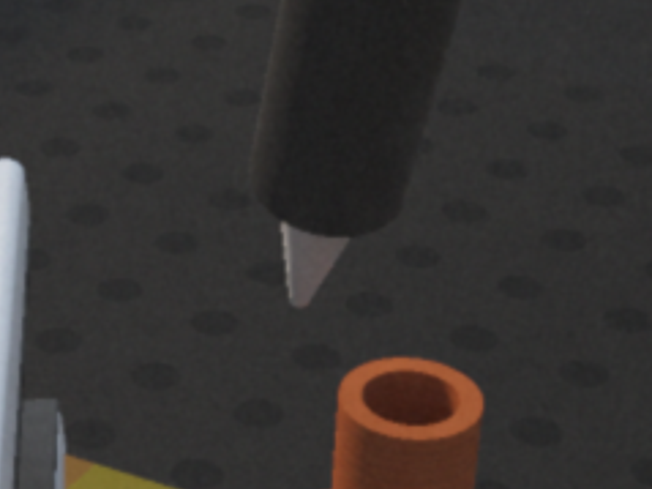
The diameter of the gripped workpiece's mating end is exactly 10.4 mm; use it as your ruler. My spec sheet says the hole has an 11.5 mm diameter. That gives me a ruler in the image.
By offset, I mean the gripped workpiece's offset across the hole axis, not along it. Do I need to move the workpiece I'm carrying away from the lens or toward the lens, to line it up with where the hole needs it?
I need to move it away from the lens.

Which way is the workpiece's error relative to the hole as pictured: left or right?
Left

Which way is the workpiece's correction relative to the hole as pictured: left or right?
Right

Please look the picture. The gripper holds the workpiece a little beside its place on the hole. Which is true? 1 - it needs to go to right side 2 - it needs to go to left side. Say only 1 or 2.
1

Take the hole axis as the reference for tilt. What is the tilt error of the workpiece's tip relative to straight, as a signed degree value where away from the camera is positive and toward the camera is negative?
+18°

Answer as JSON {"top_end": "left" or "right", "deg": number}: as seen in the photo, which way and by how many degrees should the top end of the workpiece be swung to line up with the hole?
{"top_end": "left", "deg": 7}

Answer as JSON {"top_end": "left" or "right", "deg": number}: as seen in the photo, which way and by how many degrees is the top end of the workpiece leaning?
{"top_end": "right", "deg": 7}
